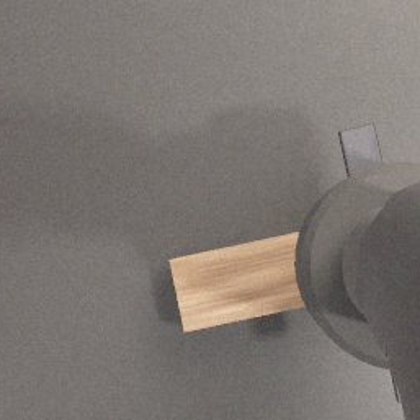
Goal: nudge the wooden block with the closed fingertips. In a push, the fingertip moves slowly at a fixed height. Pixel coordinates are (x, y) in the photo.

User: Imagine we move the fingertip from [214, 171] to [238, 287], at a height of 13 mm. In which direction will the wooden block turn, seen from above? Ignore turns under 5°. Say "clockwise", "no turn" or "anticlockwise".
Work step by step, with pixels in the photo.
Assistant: In the photo, it goes mostly down.
The center of mass is at [251, 278].
The push's line passes left of the center of mass.
Pushing down, left of the center of mass, turns it counterclockwise.
Answer: anticlockwise
